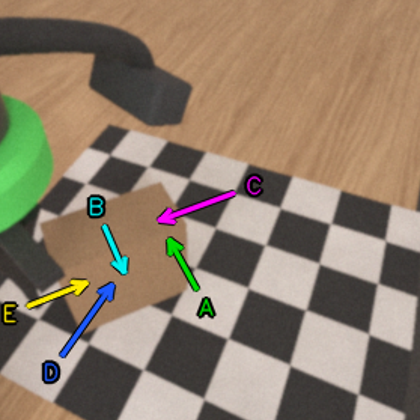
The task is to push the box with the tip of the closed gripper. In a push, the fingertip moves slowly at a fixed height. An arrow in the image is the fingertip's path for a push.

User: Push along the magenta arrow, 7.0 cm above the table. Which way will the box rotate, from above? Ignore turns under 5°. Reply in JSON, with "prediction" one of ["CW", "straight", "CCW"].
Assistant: {"prediction": "straight"}
